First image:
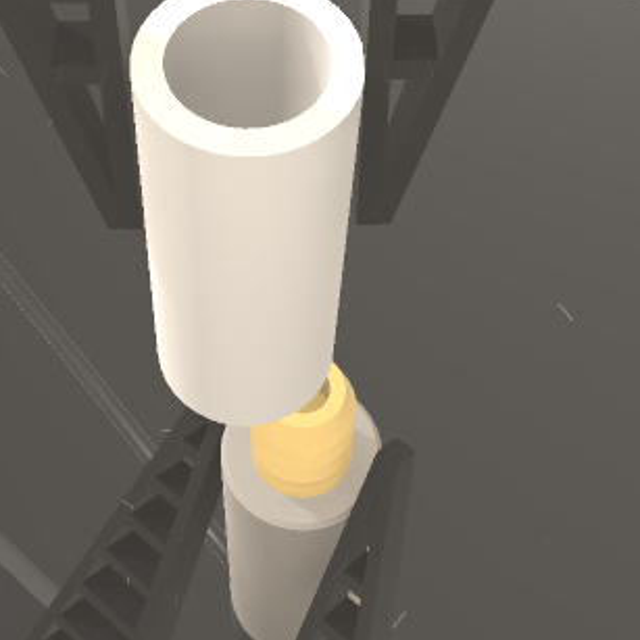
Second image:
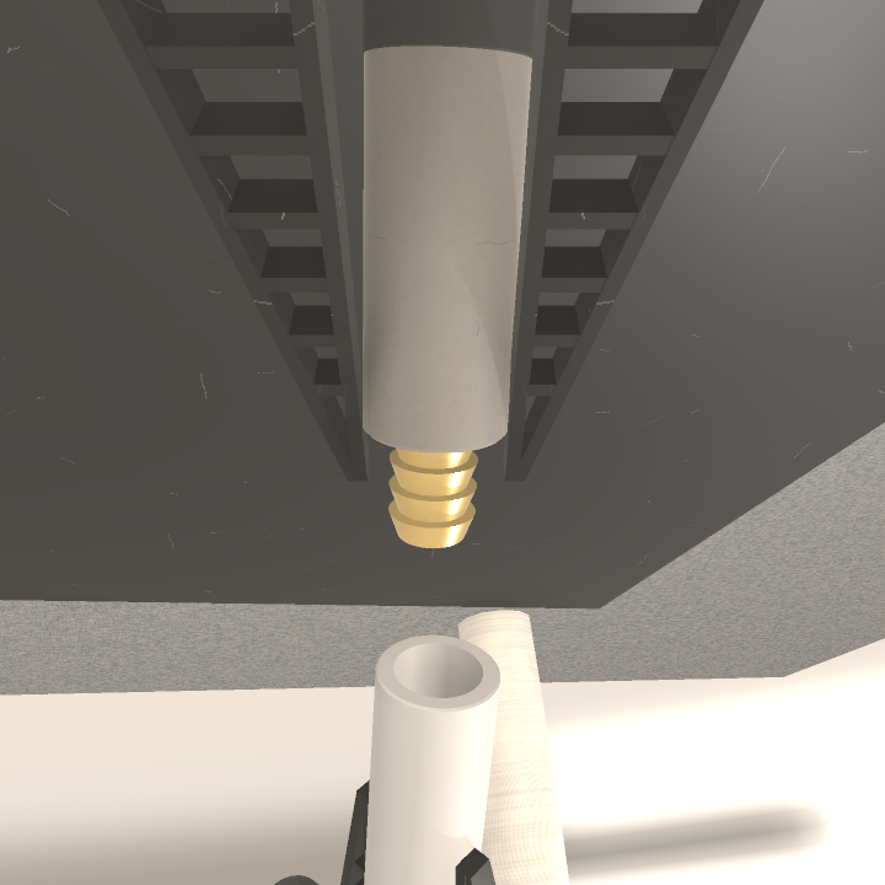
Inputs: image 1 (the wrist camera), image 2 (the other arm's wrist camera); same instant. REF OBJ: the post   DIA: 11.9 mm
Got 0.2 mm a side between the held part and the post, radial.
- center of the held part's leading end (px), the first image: (245, 345)
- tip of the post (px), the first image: (303, 388)
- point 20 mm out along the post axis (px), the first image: (305, 291)
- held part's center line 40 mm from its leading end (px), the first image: (247, 90)
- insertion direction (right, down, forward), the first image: [0.02, 0.65, 0.76]
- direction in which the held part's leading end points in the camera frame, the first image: [0.00, 0.62, 0.78]
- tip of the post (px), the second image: (431, 532)
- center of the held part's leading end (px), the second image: (438, 669)
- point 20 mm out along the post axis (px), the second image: (426, 656)
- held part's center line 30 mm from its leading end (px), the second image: (424, 841)
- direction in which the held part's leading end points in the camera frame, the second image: [0.07, -0.95, -0.32]
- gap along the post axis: 1.70 cm
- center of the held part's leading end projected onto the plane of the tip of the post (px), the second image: (443, 557)
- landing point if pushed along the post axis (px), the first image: (248, 424)
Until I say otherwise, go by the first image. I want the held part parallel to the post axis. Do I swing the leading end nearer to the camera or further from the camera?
nearer
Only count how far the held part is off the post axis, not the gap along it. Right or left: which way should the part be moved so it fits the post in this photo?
right
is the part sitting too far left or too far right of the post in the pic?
too far left
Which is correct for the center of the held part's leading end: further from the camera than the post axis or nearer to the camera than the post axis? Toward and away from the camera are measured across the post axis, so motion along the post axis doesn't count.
nearer
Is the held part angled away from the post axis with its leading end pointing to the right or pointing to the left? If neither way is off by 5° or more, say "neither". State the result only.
neither
